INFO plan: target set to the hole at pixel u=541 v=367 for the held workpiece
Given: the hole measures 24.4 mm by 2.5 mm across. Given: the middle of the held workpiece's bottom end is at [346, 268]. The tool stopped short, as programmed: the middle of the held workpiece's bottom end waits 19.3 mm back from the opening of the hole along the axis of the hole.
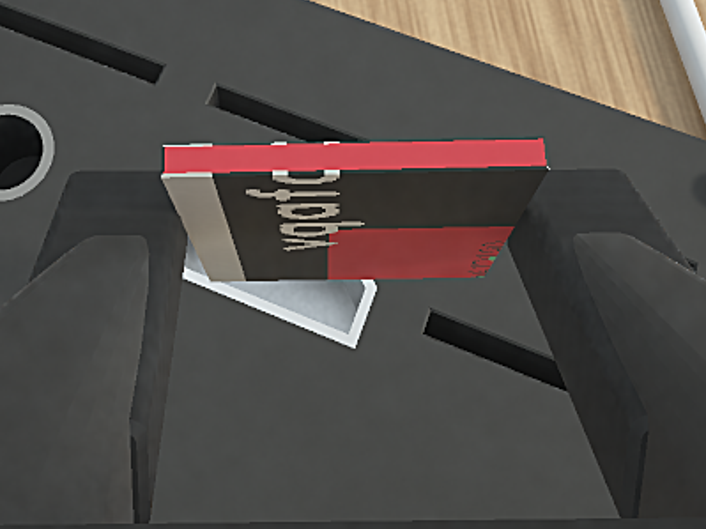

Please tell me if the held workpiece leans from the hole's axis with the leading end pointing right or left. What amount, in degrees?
1° right

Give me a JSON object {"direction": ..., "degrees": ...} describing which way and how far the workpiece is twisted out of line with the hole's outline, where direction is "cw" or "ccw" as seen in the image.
{"direction": "ccw", "degrees": 23}

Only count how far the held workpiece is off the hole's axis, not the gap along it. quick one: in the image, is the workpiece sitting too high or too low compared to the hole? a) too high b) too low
a

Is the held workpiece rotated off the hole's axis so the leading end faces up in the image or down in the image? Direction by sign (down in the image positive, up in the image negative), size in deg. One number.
-2

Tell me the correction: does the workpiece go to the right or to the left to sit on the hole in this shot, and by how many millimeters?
To the right, 20.4 millimeters

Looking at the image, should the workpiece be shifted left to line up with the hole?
No
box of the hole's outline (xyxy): [423, 310, 662, 427]
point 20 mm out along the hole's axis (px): [586, 328]
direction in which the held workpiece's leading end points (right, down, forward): [0.03, 0.43, 0.90]
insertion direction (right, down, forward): [0.01, 0.46, 0.89]
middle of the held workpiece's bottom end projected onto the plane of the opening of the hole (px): [339, 314]
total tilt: 2°
